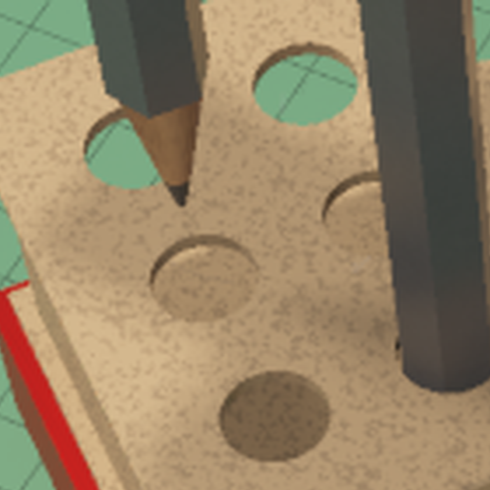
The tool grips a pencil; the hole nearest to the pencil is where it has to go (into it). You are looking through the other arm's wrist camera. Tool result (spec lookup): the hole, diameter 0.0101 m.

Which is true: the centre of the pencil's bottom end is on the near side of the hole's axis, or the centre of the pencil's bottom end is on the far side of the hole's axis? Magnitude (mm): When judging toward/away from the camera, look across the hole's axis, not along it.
0 mm
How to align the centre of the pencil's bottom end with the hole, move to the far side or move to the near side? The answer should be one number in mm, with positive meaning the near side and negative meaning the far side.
0
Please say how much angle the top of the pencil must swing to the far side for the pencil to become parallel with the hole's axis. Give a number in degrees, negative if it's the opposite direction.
0
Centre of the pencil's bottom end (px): (181, 203)
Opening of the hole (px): (204, 278)
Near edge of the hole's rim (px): (212, 321)
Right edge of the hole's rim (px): (258, 268)
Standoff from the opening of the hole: 11 mm
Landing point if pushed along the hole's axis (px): (197, 281)
